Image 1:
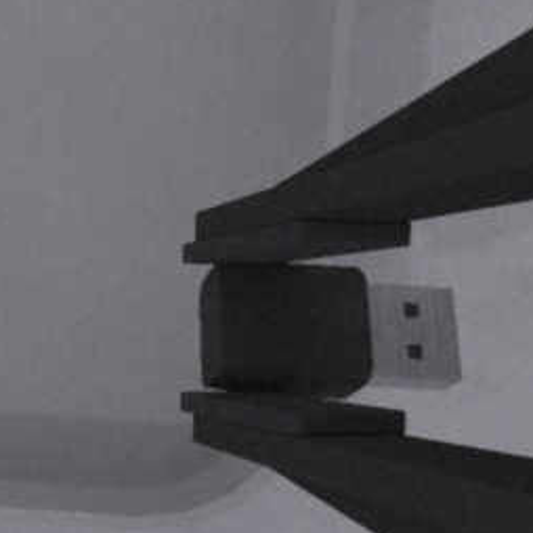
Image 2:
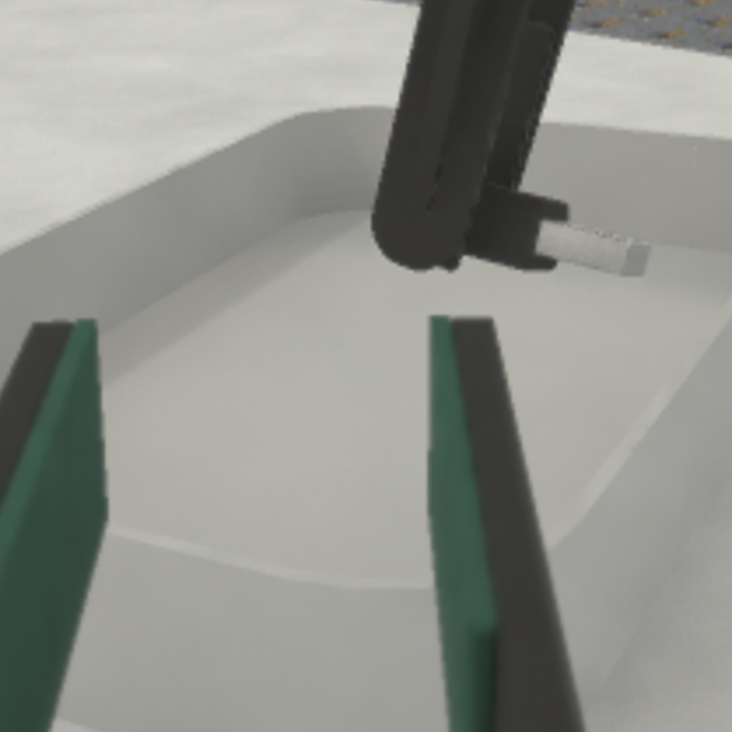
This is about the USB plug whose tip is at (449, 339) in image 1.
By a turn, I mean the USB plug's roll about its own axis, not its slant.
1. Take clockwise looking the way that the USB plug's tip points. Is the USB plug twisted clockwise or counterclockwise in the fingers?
Counterclockwise
